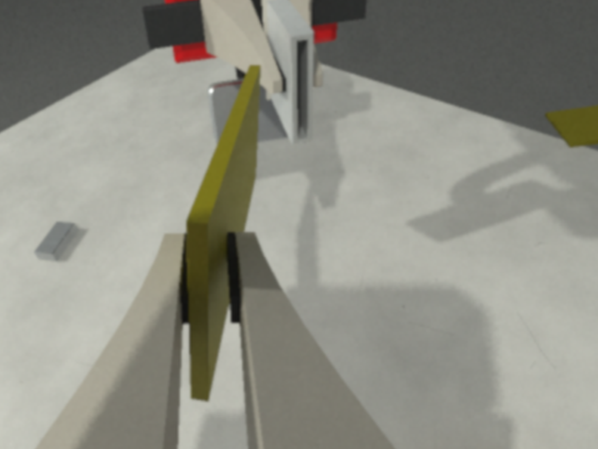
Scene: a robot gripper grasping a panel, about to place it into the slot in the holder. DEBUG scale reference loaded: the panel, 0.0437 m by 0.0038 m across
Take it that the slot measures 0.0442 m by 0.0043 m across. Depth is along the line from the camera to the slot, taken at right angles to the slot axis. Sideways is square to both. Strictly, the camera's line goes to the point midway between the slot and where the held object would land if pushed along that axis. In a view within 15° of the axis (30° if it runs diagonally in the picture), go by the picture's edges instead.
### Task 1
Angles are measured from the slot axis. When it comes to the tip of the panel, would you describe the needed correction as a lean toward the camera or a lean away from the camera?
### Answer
Toward

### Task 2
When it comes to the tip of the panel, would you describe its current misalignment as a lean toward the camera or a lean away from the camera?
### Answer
Away

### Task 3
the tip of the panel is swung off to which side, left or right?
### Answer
right

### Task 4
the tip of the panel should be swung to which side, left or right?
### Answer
left

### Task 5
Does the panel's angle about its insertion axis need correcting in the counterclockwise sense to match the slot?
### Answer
Yes.

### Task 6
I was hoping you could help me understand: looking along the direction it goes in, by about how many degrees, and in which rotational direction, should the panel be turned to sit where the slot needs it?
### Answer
6° counterclockwise

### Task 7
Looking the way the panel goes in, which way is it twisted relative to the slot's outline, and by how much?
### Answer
Clockwise, 6°

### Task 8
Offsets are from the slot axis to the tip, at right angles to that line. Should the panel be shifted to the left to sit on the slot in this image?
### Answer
No

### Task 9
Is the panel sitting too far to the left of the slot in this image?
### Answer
Yes
